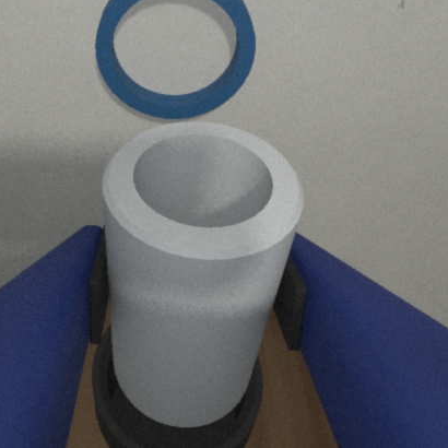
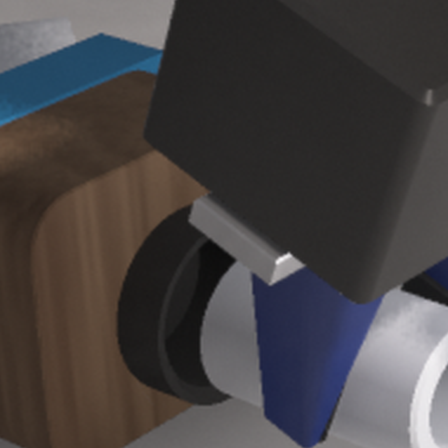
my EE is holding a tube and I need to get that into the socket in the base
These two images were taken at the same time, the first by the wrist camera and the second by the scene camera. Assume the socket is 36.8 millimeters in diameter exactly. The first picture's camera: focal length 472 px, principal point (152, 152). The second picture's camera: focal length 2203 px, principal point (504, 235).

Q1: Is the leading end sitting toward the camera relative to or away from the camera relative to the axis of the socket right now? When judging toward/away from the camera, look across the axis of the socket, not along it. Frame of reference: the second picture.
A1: Toward
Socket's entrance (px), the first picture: (177, 368)
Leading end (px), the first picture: (182, 353)
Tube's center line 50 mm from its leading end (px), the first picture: (198, 213)
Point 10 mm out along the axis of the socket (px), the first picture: (179, 348)
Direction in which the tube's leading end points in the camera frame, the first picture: [-0.02, 0.78, 0.63]
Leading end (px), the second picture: (253, 321)
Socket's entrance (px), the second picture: (227, 311)
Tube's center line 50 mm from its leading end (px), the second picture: (429, 385)
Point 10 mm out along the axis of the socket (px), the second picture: (260, 323)
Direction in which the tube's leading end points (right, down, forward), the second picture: [-0.81, -0.25, 0.53]
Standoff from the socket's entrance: 8.7 mm
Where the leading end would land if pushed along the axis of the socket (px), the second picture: (224, 311)
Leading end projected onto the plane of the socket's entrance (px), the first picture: (180, 370)
